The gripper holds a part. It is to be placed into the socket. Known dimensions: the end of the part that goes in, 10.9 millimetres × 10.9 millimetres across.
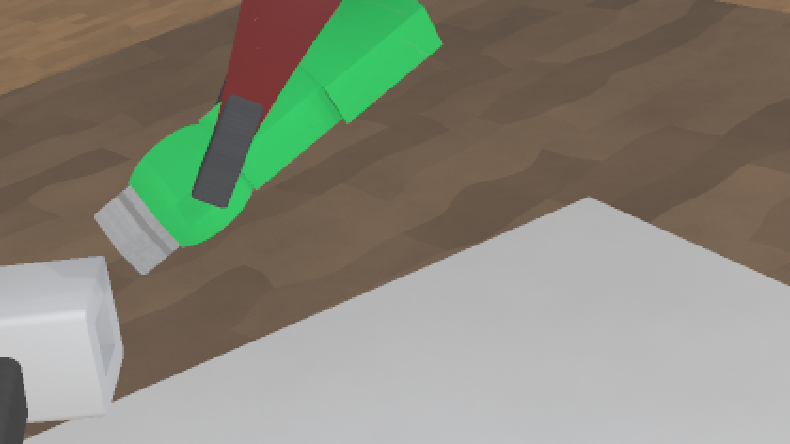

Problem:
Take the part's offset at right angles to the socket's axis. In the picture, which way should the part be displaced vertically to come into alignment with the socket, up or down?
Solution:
Down
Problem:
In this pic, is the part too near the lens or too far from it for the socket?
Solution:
Too near
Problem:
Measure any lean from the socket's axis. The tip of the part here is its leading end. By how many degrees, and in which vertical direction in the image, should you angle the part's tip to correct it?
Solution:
34.2° up
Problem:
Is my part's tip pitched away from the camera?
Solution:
No.
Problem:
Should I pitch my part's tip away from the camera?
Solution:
Yes.
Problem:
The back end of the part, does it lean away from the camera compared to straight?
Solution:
Yes
